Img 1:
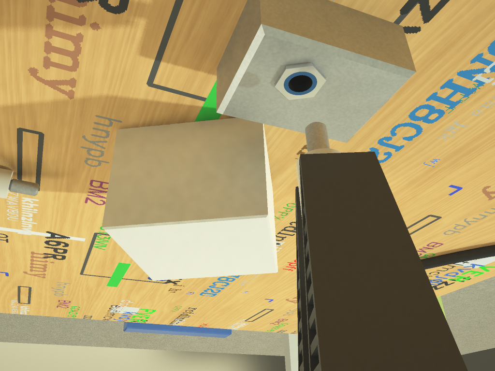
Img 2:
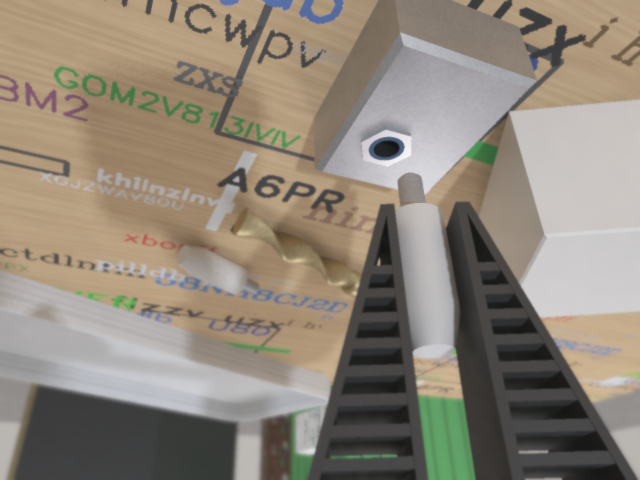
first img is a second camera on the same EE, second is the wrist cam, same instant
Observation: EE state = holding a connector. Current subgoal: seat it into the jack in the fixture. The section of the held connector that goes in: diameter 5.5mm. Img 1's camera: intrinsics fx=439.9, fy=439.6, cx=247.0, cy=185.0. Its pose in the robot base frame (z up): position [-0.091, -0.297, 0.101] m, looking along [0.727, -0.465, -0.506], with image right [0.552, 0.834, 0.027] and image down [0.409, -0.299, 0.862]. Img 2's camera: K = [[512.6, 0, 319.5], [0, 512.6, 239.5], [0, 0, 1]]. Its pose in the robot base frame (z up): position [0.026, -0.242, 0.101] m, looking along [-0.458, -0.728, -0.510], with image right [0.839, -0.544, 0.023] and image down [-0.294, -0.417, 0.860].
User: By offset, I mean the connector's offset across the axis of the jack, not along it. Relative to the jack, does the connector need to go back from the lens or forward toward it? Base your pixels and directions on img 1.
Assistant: Forward toward the lens, 4.2 mm.
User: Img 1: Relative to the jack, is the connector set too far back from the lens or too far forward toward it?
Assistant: Too far back from the lens, 4.2 mm.
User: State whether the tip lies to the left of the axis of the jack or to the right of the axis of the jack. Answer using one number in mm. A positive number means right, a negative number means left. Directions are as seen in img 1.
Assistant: 2.5
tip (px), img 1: (315, 126)
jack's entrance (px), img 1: (300, 83)
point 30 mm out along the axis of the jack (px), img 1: (311, 182)
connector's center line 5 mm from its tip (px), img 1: (317, 142)
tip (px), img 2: (409, 177)
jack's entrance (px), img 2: (386, 148)
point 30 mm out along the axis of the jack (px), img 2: (399, 258)
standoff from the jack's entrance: 11.3 mm
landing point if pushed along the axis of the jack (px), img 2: (403, 139)
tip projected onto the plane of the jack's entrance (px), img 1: (311, 93)
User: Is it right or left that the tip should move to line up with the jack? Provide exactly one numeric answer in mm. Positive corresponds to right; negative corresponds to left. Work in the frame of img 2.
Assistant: -4.3
